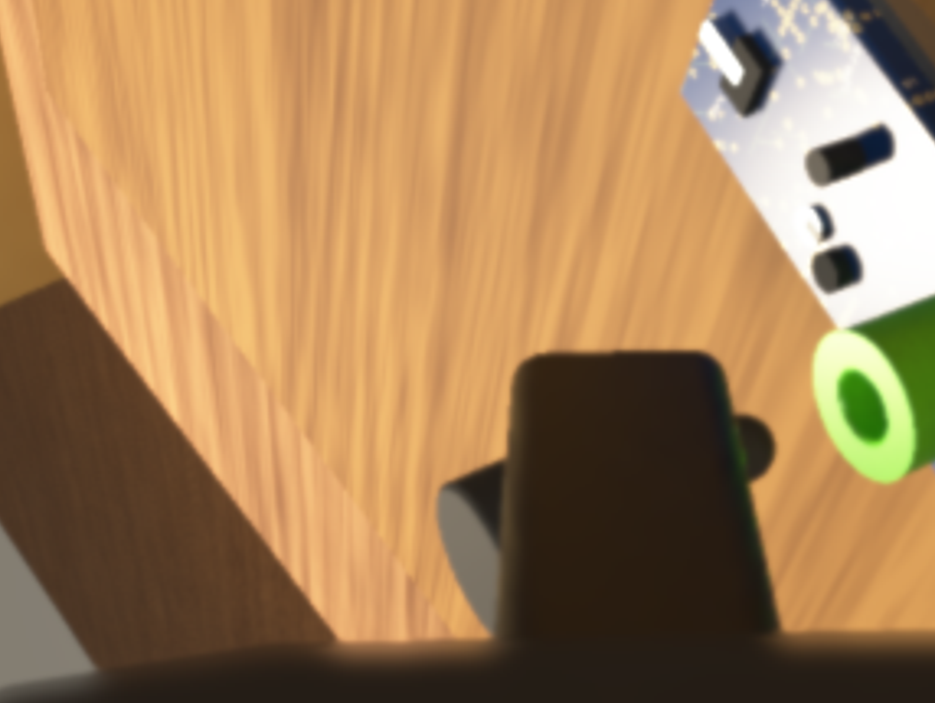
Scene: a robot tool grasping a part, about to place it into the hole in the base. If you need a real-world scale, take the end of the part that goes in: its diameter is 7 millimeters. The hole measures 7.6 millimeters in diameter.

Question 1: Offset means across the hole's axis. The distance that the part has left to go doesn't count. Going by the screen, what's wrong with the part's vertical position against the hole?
It's high
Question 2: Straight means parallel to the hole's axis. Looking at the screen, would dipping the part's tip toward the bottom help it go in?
Yes
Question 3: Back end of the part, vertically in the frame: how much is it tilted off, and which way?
2°, down
